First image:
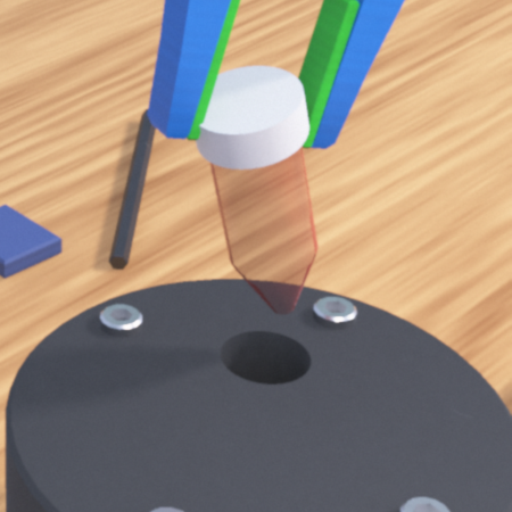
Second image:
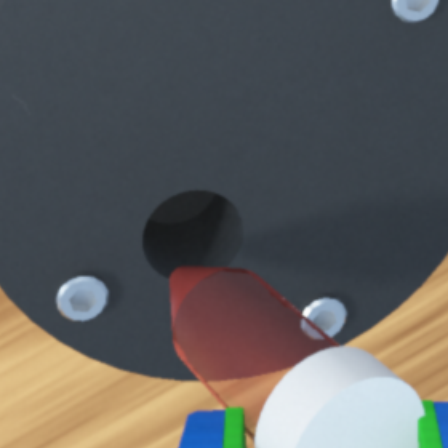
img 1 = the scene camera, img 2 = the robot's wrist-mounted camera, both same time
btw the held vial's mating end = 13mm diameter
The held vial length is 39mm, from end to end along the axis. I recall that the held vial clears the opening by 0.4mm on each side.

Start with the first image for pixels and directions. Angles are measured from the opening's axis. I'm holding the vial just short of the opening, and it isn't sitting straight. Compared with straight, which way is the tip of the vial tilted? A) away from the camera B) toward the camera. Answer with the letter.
A
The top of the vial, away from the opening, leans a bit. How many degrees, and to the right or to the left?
12° to the left
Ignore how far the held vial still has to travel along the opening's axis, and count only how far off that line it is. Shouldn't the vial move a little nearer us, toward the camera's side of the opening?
Yes
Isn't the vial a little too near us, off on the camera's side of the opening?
No
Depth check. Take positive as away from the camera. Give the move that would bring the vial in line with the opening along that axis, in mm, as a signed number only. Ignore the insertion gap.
-2.7
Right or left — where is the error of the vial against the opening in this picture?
Right
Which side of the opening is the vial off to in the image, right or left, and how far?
Right, 1.9 mm
